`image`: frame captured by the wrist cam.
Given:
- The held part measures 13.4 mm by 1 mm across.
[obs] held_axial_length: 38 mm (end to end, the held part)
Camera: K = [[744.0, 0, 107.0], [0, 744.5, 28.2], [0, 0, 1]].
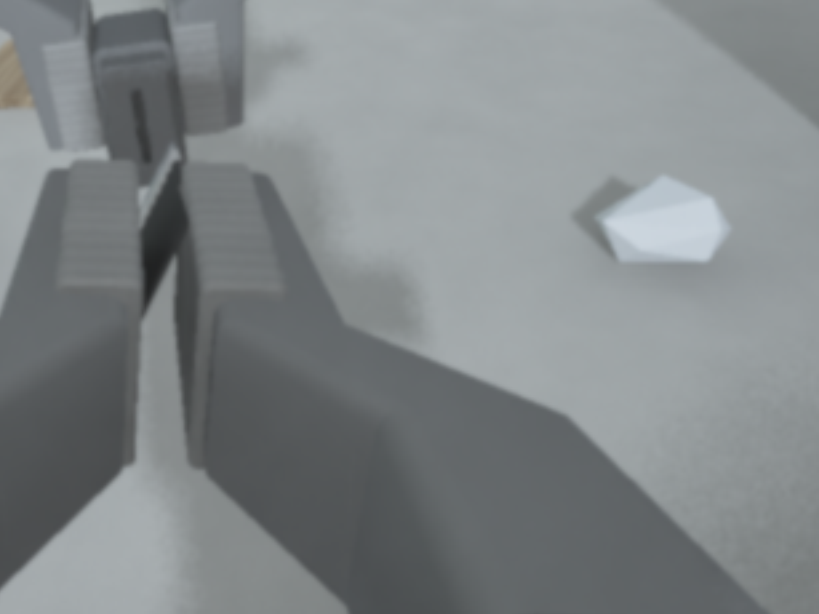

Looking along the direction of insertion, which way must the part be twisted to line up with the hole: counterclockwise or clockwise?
counterclockwise

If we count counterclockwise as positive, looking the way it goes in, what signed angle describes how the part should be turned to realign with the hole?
34.0°

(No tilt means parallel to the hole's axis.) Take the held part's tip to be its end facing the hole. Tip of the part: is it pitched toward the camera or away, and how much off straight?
Away, 16.3°

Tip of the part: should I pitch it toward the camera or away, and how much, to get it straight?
Toward, 16.3°

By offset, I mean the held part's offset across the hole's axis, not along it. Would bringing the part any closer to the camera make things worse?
No

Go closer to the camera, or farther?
Closer.

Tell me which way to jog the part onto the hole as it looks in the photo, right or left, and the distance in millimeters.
Left, 1.5 millimeters

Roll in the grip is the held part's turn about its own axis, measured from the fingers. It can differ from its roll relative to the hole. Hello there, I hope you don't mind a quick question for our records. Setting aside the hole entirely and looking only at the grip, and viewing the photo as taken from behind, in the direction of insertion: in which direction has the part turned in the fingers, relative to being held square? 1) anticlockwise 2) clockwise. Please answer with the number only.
2

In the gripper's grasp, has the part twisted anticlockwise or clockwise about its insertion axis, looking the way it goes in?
Clockwise

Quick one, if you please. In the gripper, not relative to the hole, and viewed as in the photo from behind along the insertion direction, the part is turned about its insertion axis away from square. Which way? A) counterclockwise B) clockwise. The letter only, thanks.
B
